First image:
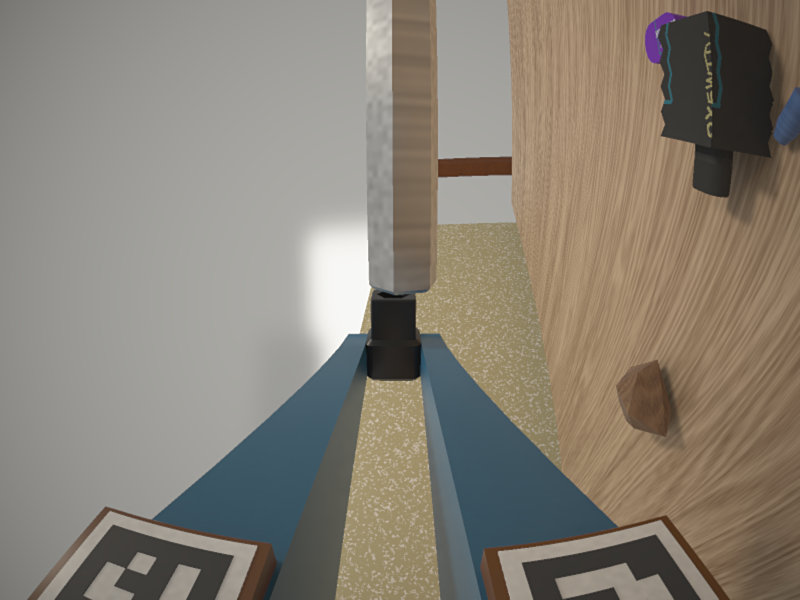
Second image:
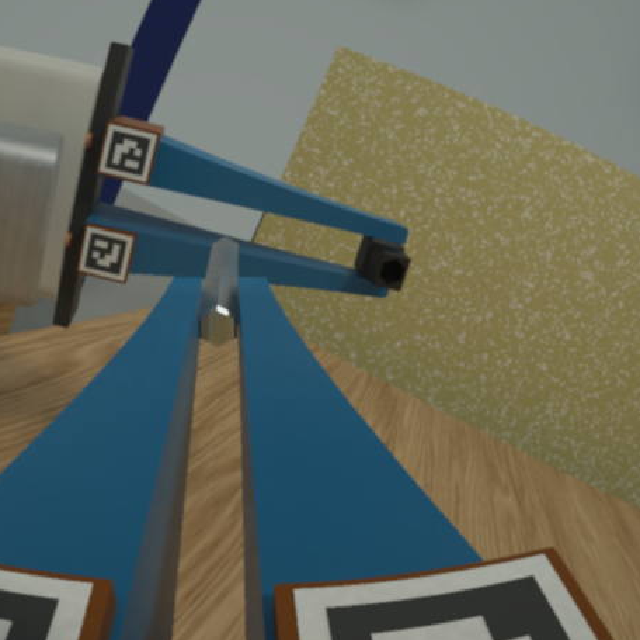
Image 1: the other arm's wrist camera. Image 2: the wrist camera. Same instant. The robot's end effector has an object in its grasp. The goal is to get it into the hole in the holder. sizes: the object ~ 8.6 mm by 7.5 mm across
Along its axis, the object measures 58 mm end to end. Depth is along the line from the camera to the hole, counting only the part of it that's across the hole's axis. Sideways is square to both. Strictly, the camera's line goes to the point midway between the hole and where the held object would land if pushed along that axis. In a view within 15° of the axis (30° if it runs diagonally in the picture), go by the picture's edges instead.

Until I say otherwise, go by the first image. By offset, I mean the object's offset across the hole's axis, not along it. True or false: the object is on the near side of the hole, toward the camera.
True
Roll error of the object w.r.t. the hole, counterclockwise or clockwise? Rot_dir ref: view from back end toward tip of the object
counterclockwise
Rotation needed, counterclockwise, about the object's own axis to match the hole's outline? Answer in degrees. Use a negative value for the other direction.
-15
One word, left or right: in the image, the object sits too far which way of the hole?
right
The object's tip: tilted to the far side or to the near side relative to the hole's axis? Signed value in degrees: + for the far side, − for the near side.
1
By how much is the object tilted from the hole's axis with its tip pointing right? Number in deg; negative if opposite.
0
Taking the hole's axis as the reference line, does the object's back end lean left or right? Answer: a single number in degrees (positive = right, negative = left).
0
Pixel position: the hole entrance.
(393, 294)
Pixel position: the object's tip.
(403, 286)
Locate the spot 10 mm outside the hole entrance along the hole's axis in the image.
(393, 258)
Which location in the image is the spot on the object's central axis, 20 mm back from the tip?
(402, 121)
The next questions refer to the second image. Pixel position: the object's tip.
(225, 250)
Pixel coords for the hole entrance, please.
(392, 271)
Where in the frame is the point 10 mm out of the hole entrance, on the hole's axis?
(400, 281)
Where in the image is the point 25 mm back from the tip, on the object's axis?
(222, 276)
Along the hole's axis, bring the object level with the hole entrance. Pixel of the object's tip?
(225, 236)
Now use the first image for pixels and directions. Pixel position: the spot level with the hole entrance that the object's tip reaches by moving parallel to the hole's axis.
(403, 407)
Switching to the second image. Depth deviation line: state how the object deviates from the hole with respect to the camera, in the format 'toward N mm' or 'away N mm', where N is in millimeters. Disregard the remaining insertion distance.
toward 38 mm
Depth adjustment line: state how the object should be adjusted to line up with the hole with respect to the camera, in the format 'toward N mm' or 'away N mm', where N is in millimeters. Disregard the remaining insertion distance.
away 38 mm
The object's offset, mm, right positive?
-43 mm
